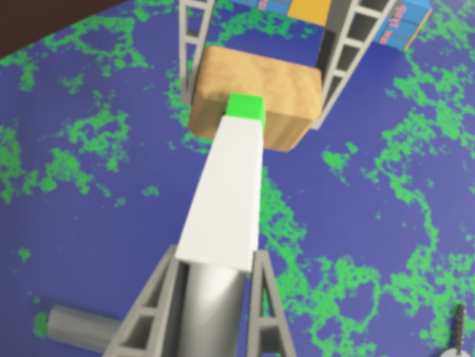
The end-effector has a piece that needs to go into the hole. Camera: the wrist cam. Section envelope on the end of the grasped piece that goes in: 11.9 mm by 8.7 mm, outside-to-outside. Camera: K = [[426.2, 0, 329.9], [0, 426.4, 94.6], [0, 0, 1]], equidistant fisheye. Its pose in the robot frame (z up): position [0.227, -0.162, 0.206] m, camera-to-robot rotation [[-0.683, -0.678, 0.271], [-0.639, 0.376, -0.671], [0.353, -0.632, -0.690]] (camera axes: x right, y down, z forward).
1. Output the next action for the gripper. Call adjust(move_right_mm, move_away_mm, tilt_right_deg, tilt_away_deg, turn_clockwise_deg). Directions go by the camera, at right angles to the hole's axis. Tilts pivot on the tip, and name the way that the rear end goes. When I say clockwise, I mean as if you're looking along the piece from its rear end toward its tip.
adjust(-2.9, 14.1, 5, -4, 17)
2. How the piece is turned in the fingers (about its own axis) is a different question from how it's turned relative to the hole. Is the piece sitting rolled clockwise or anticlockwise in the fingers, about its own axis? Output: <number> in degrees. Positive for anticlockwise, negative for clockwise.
0.2
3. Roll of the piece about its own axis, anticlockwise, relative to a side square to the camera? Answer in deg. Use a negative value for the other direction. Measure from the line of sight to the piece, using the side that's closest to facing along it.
9.6
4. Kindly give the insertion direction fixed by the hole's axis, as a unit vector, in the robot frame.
[0.73, -0.67, 0.16]
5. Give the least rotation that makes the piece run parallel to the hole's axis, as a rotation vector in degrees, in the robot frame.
[2, 4, 5]
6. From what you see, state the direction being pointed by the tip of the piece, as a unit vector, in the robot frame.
[0.66, -0.72, 0.24]
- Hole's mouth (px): (236, 124)
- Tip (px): (248, 104)
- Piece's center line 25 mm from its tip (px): (231, 195)
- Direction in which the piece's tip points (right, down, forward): [0.09, -0.86, 0.50]
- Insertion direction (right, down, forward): [-0.02, -0.85, 0.53]
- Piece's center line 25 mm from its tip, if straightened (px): (241, 195)
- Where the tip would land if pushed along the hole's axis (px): (249, 100)
